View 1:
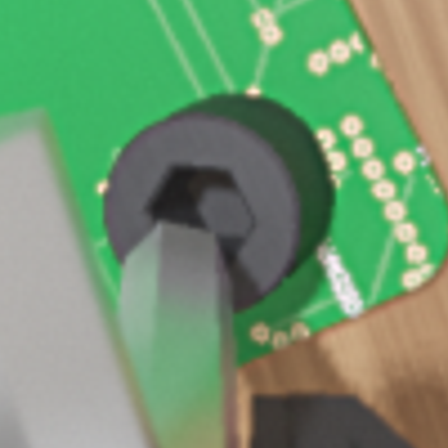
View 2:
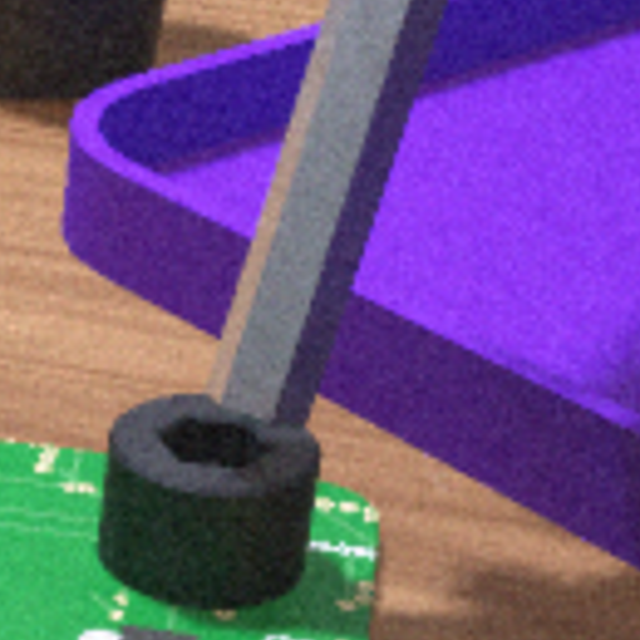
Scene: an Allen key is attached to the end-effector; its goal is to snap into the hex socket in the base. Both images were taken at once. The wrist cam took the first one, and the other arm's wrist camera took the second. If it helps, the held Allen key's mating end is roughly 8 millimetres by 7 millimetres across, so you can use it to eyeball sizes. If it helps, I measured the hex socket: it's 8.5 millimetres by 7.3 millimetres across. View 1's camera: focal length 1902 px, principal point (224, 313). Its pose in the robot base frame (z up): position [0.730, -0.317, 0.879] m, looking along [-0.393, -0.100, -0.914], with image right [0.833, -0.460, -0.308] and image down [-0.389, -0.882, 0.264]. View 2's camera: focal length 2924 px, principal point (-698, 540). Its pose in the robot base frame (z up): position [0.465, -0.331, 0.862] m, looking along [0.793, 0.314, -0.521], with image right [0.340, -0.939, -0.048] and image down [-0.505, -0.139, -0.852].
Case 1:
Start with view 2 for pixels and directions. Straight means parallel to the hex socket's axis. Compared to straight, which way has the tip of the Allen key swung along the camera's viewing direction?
Toward the camera
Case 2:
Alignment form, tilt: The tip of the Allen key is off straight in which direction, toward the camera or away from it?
The tip is off straight by 16° toward the camera.
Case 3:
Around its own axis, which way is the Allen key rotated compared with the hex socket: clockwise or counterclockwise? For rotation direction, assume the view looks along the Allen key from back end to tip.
Clockwise
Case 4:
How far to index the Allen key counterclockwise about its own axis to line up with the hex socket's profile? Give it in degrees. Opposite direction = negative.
12
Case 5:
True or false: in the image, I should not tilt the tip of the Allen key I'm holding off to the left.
True
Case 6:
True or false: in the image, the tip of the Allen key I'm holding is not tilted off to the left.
False
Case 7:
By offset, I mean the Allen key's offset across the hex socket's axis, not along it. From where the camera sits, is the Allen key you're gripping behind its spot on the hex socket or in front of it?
In front
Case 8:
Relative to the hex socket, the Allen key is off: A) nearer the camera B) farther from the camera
A
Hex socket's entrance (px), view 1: (198, 217)
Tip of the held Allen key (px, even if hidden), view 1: (177, 269)
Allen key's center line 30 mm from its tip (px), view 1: (173, 402)
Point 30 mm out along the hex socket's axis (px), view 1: (42, 324)
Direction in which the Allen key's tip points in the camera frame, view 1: [-0.02, -0.28, 0.96]
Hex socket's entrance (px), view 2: (214, 440)
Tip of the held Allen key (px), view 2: (253, 413)
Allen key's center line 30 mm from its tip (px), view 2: (378, 28)
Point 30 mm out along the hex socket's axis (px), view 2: (262, 80)
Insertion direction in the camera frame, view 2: [0.05, 0.85, 0.52]
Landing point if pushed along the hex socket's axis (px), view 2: (247, 455)
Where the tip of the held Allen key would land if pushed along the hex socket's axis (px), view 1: (193, 257)
